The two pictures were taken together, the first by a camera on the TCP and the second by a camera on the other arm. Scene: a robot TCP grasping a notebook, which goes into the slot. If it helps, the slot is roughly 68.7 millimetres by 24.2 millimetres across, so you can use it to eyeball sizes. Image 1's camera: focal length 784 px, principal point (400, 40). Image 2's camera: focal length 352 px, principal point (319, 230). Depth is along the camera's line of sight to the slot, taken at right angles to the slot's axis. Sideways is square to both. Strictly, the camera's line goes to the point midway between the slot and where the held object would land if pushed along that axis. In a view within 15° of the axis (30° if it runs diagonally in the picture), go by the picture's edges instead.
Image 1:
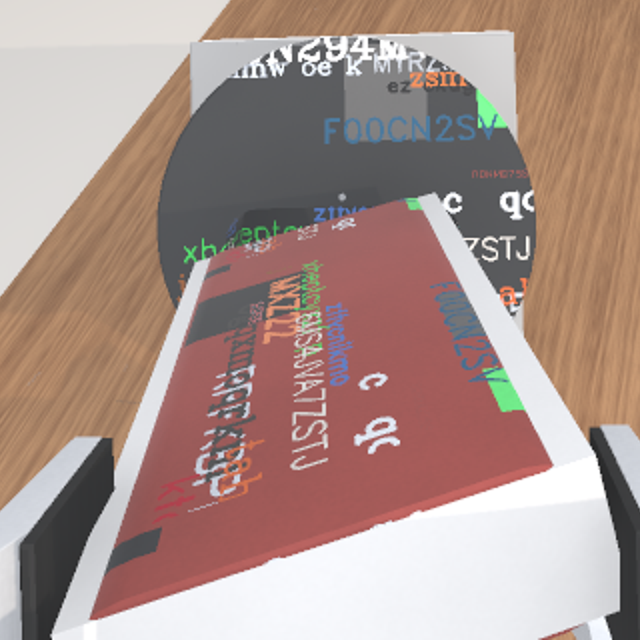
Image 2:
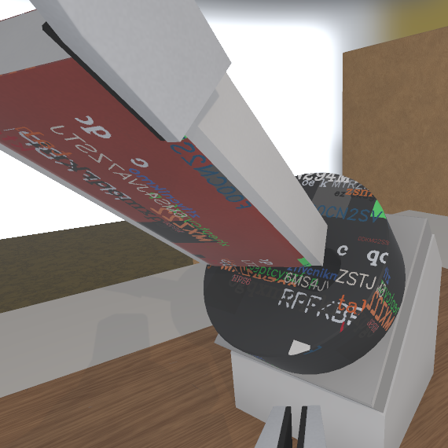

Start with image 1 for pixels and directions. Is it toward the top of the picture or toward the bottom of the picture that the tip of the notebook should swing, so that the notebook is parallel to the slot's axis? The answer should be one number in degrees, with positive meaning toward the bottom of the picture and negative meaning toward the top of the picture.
5.3

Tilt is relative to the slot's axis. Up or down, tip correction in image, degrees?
Down 5.3°

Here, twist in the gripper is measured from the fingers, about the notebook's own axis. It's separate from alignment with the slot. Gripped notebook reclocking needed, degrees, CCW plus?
-12.7°

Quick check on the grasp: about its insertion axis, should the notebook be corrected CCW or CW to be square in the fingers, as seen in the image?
CW

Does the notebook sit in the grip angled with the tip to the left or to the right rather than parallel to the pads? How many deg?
Left, 7.6°

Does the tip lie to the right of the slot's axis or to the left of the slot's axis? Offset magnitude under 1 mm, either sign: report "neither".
Left

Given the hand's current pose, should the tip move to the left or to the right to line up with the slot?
Right

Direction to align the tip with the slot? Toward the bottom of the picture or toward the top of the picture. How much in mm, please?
Up, 0.1 mm

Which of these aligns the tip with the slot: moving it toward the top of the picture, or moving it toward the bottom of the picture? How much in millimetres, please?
Up, 0.1 mm

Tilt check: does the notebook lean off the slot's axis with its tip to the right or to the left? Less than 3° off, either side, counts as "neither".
Left

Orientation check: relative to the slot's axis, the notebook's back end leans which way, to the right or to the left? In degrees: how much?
Right, 7.8°

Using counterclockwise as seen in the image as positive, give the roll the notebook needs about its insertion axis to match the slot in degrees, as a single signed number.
-13.1

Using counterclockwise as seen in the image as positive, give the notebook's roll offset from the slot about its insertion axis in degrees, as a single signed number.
13.1
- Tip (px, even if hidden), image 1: (325, 263)
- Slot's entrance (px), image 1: (343, 248)
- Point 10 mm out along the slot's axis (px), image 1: (340, 257)
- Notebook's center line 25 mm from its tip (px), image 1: (328, 301)
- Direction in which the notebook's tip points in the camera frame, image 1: [-0.12, -0.08, 0.99]
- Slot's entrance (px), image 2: (282, 261)
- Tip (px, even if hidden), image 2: (262, 245)
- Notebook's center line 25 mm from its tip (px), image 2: (237, 224)
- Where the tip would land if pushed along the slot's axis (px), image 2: (277, 259)
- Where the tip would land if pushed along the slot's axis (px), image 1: (331, 248)

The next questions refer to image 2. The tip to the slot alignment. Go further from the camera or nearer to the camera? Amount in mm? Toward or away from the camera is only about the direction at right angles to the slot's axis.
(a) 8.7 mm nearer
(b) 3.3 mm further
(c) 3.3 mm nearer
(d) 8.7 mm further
c

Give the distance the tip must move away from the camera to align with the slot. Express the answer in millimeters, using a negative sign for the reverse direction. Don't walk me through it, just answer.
-3.3
